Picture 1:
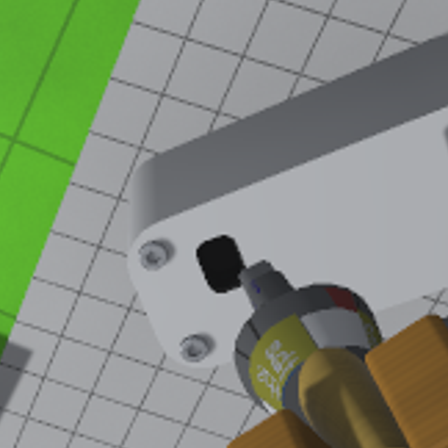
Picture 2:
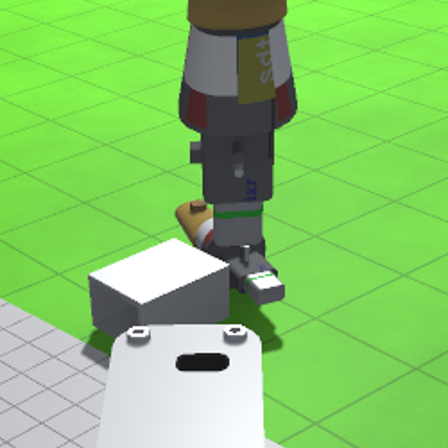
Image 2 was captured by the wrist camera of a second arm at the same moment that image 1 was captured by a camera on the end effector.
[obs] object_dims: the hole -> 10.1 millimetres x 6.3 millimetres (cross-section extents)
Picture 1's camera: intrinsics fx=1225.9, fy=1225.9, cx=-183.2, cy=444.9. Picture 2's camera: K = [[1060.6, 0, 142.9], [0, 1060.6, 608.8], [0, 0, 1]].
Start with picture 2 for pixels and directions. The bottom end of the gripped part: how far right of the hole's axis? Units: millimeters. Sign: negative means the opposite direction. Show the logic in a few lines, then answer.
Tip at (237, 237), hole at (202, 362)
Gap along the axis ≈ 30.3 mm
Pushed straight in, it lands at (236, 380)
Its miss has a component of 34.3 px right
Scale that way ≈ 4.85 px/mm
Offset = 34.3 / 4.85 = 7.1 mm
Final answer: 7.1
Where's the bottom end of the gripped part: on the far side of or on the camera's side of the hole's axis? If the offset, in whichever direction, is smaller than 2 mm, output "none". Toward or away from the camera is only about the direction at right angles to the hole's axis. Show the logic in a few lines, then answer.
Picture 2: tip at (237, 237), hole at (202, 362)
Picture 1: tip at (262, 287), hole at (222, 264)
Let g be the gap along the axis, d the offset away from picture 2's camera, and s the offset to the right in picture 2
s ≈ 7.1 mm
In picture 2 it looks 22.2 mm out along the axis: 0.86 g + 0.51 d - 0.01 s = 22.2
In picture 1 it looks 5.4 mm across the axis (right is positive): -0.97 d - 0.23 s = 5.4
Solving: g = 30.2 mm, d = -7.3 mm
Final answer: camera's side
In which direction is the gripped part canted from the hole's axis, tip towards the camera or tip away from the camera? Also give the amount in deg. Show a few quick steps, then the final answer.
If it were straight, the gripped part would be seen about 65° from end-on
It's seen about 56° from end-on
Its back end leans 65 - 56 = 9° towards the camera, so its tip points away from the camera
Final answer: away, 9°
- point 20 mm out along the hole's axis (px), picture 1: (228, 312)
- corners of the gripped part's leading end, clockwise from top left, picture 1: (237, 272), (267, 257), (286, 301), (257, 315)
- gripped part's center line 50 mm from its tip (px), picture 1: (366, 435)
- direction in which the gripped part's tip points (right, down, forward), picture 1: [0.06, -0.48, 0.88]
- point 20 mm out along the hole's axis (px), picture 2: (200, 272)
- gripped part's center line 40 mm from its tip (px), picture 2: (236, 10)
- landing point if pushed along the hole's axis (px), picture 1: (247, 215)
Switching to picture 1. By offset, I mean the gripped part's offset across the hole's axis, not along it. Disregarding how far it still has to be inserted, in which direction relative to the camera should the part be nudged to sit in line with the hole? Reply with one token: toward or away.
away
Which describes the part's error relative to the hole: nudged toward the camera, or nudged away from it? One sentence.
It's nudged toward the camera.
